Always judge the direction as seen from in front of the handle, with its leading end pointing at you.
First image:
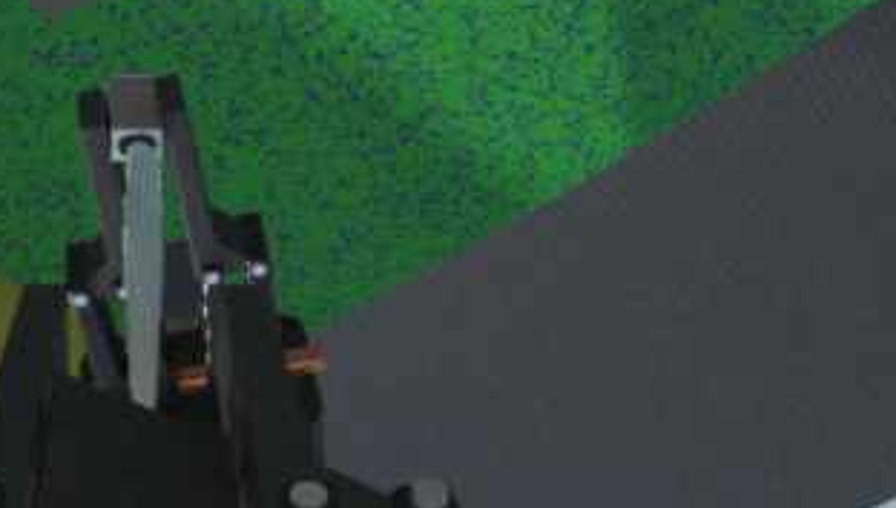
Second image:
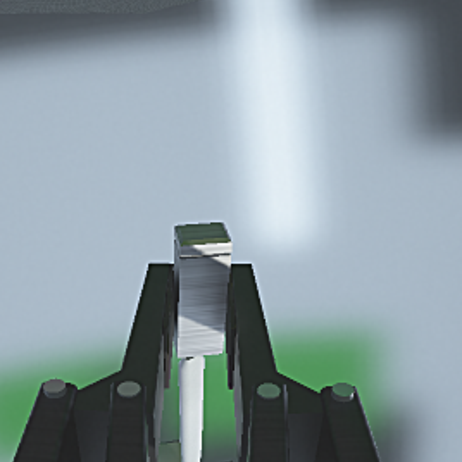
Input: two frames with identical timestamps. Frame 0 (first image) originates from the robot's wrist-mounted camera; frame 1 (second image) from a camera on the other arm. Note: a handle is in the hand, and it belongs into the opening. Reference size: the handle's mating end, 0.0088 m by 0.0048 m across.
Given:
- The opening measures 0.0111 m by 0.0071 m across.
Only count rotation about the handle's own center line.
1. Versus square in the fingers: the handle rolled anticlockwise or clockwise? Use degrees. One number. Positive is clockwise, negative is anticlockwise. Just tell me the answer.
-25
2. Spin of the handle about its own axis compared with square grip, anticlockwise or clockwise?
Anticlockwise
